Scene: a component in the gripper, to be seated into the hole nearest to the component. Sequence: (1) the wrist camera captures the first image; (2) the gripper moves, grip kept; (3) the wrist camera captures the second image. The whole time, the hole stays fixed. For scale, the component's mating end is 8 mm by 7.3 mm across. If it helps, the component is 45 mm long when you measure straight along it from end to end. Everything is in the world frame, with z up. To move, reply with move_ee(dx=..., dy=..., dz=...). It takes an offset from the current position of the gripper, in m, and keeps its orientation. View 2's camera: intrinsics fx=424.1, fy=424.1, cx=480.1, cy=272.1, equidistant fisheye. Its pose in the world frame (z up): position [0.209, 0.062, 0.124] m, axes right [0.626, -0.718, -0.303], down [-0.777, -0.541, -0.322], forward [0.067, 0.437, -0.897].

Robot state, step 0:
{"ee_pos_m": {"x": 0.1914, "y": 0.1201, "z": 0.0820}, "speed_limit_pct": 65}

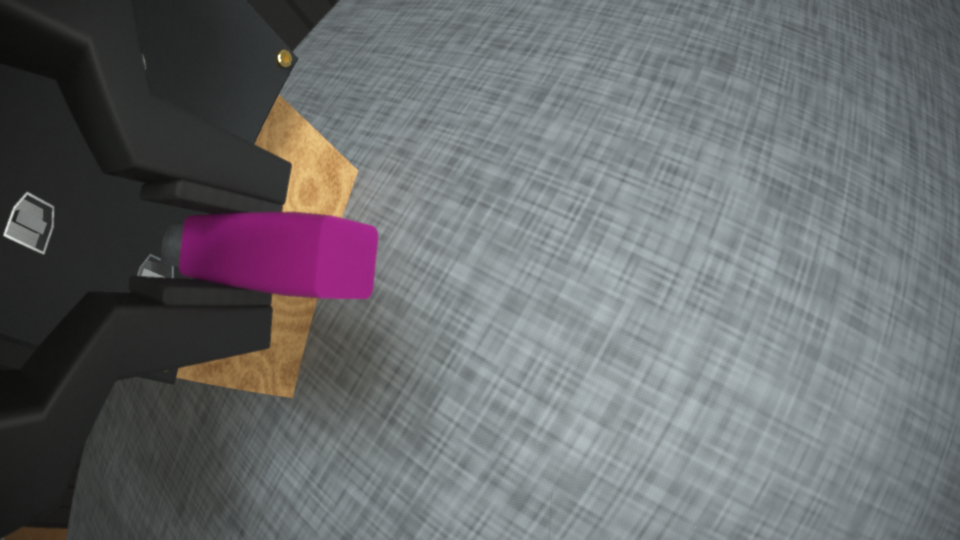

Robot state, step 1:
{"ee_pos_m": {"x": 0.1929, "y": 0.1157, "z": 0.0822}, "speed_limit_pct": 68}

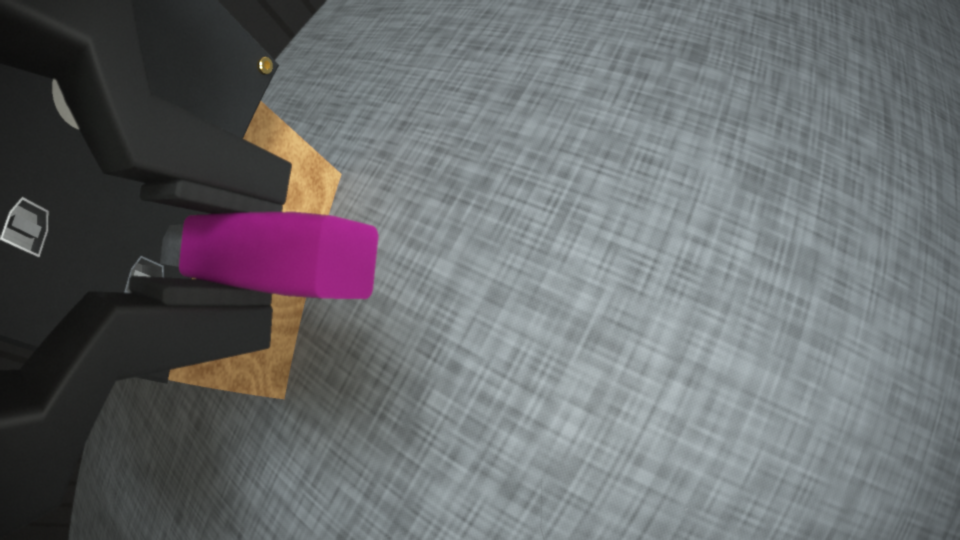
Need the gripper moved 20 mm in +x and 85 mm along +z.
move_ee(dx=0.0200, dy=0.0000, dz=0.0850)
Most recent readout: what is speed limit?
68%
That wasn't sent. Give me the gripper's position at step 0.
{"x": 0.1914, "y": 0.1201, "z": 0.0820}
